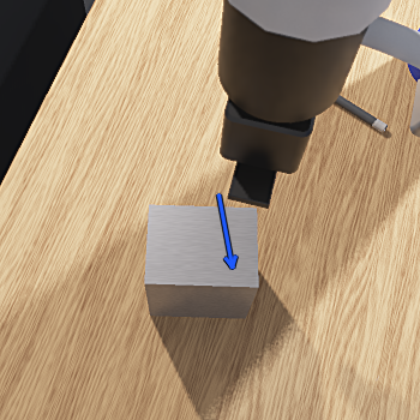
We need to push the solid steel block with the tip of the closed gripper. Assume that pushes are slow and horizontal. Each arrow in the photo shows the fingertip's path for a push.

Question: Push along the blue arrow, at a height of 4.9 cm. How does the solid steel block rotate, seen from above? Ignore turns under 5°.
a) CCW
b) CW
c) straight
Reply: b
